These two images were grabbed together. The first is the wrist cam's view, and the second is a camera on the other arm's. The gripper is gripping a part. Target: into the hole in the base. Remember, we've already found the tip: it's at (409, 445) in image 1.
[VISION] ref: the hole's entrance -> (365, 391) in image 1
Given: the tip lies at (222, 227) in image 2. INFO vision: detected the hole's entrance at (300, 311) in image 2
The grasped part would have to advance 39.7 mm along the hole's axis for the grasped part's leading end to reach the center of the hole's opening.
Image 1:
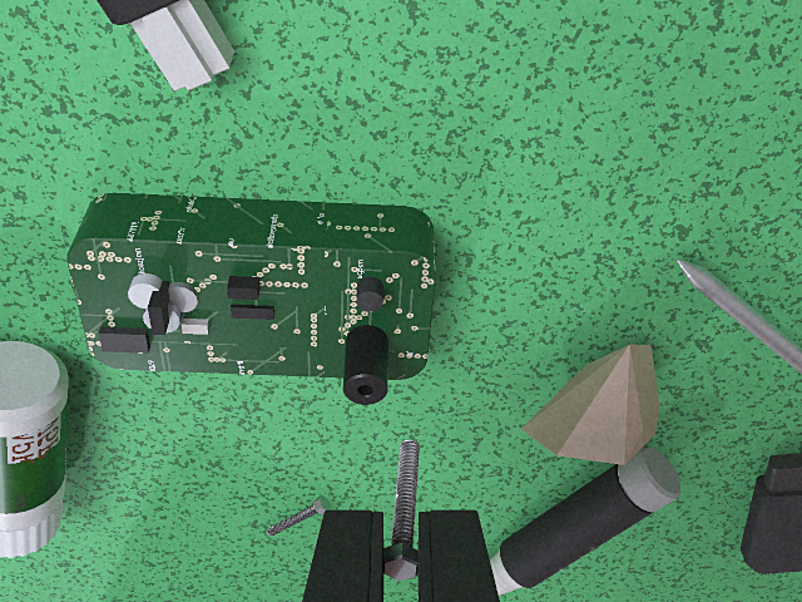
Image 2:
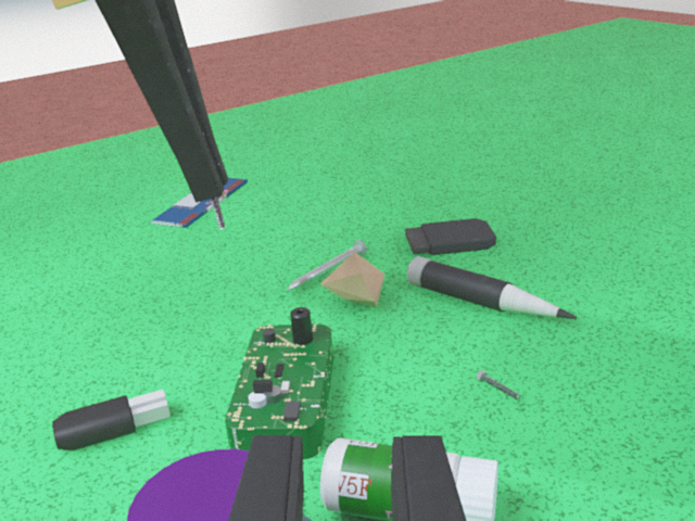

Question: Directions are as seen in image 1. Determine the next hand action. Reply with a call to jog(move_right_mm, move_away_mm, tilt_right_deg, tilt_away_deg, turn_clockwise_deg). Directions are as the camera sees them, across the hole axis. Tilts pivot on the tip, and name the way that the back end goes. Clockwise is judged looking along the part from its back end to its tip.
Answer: jog(-8.0, 31.2, 4, 5, 0)
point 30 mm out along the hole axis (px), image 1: (360, 513)
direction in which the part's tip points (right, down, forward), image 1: [0.06, -0.60, 0.80]
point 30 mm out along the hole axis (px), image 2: (293, 252)
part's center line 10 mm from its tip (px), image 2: (217, 206)
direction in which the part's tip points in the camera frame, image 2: [0.15, 0.85, 0.51]
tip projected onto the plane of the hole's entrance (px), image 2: (234, 305)
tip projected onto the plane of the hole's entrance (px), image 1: (408, 276)
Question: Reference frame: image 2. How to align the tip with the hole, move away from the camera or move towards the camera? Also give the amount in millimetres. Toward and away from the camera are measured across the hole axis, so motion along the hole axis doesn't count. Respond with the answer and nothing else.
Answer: 14 mm towards
